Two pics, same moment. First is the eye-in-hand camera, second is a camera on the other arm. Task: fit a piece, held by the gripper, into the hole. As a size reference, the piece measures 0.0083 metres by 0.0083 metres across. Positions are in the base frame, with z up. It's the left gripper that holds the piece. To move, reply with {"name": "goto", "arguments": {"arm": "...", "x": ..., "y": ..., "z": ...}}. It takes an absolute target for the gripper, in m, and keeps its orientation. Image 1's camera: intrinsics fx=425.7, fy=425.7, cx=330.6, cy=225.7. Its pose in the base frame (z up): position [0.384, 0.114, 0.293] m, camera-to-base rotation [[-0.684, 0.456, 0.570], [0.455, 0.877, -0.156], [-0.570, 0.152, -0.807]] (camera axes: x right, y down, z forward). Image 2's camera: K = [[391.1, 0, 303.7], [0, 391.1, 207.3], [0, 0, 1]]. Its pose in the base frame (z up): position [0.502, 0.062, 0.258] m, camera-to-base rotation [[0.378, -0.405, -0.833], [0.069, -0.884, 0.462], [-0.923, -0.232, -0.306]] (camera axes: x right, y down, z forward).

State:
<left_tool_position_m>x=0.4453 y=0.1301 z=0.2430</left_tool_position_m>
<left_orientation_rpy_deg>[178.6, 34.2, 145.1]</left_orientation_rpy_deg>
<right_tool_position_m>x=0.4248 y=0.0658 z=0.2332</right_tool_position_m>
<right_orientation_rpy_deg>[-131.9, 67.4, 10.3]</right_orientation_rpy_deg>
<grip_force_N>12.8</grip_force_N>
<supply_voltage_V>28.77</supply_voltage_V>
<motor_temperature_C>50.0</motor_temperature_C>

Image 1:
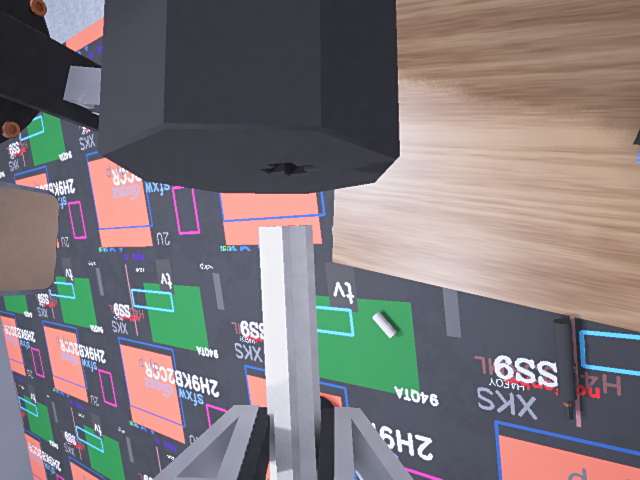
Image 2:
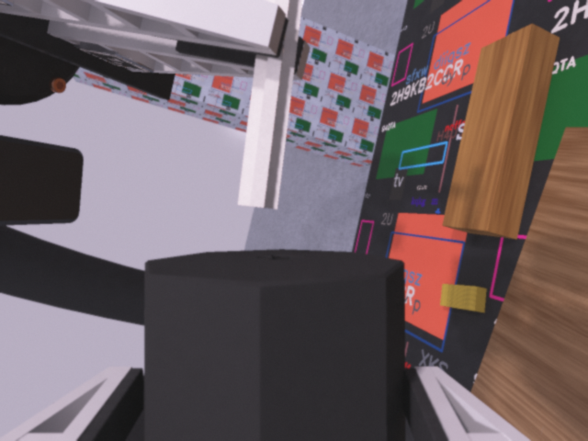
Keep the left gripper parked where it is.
{"name": "goto", "arguments": {"arm": "left", "x": 0.4453, "y": 0.1301, "z": 0.2430}}
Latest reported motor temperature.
50.0 C
